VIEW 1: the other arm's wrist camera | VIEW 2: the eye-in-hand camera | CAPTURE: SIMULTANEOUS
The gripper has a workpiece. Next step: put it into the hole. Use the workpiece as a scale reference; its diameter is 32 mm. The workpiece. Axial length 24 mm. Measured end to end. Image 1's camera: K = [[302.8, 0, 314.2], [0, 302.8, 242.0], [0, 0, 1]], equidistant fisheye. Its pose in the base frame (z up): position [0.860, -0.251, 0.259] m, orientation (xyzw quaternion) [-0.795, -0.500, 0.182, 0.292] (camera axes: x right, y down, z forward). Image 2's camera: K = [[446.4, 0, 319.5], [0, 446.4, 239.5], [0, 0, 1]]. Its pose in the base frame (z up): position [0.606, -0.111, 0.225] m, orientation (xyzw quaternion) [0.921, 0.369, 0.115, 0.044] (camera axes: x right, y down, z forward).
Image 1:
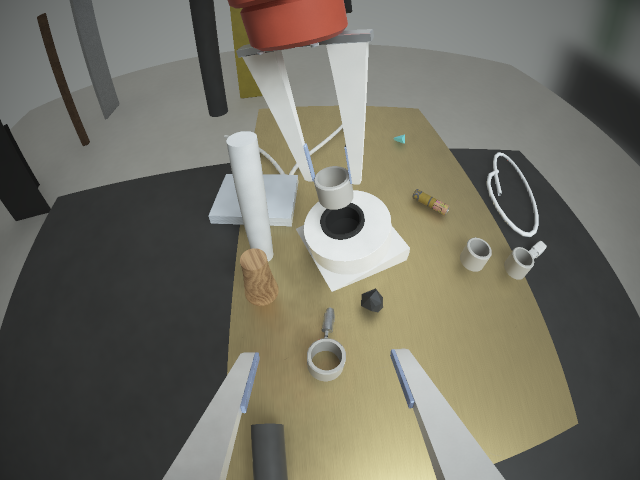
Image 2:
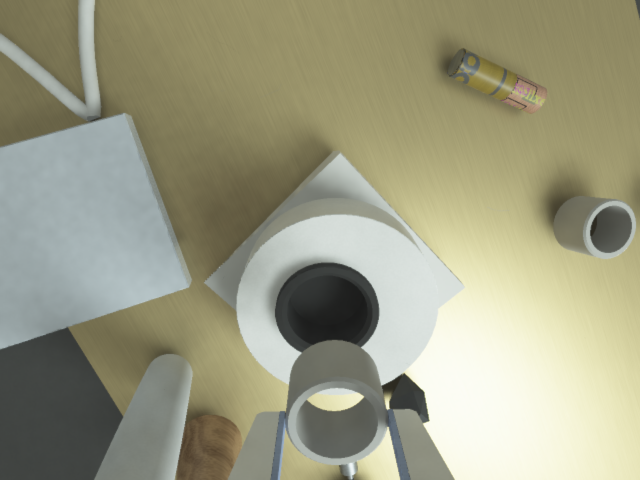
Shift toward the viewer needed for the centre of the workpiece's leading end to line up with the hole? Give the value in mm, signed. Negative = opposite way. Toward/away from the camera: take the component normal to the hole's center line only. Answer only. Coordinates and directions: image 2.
5.0

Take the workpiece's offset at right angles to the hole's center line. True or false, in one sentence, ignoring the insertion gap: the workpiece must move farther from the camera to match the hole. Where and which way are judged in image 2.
False, it must not move farther from the camera.

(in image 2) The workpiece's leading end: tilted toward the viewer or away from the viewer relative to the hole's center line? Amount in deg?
Away, 4 degrees

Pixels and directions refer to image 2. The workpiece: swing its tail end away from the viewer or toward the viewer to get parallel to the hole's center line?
Away
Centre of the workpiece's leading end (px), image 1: (336, 196)
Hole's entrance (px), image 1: (342, 218)
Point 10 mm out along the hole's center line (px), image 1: (340, 212)
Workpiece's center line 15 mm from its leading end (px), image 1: (333, 184)
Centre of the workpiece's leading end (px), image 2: (334, 380)
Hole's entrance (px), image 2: (327, 314)
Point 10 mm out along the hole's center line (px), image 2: (327, 326)
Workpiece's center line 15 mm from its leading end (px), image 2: (335, 406)
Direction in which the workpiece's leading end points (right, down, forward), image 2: [0.00, -0.27, 0.96]
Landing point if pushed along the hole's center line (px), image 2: (331, 324)
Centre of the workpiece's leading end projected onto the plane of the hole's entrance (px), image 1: (342, 222)

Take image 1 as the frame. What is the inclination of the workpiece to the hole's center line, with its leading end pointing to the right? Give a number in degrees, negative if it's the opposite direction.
-2

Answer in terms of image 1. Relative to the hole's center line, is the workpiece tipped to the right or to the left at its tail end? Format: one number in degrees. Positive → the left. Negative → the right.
-2
